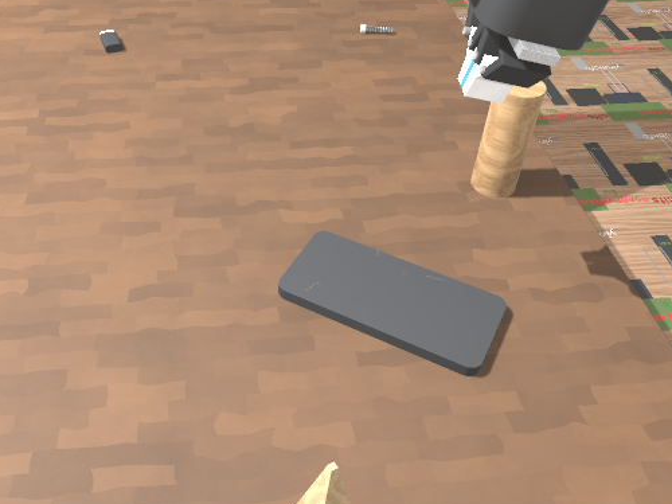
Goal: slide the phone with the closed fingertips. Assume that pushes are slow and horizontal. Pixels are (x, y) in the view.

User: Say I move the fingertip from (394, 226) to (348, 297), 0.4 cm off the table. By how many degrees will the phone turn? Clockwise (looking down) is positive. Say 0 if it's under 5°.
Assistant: -39
